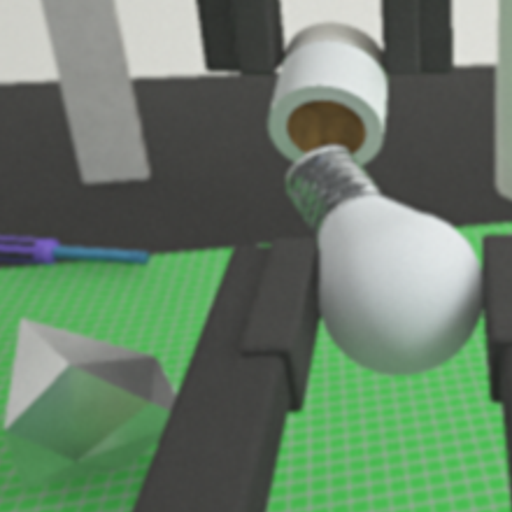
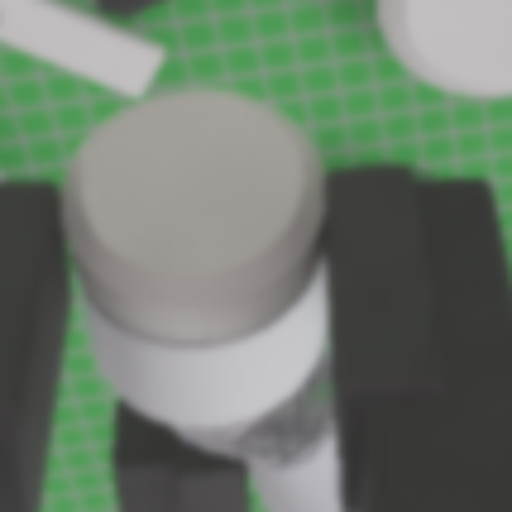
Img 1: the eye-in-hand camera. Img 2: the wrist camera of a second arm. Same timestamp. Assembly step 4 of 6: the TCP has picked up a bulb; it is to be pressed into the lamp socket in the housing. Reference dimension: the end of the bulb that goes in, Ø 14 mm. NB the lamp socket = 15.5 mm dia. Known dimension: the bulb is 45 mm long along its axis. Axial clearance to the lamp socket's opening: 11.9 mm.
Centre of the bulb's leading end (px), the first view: [318, 171]
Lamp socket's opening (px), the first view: [326, 130]
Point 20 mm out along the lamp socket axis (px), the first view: [316, 201]
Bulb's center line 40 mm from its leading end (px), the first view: [431, 334]
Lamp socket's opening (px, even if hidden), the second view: [210, 320]
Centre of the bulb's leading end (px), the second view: [213, 377]
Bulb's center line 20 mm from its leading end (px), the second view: [316, 415]
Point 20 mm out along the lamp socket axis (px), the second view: [221, 412]
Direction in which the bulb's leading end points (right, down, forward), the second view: [-0.44, -0.36, -0.82]
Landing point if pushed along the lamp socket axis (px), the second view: [206, 320]
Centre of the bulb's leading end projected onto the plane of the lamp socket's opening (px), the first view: [325, 130]

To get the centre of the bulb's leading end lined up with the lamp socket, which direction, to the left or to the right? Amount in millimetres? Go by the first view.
Right, 0.3 mm

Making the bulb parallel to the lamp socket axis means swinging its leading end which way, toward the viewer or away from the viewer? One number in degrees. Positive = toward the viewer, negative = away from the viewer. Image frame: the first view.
-2

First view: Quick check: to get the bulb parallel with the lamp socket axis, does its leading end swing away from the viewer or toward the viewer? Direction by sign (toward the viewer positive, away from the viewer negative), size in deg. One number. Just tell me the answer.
-2

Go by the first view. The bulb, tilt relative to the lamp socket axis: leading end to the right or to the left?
Left

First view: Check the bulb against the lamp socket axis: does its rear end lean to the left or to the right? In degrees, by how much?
Right, 33°
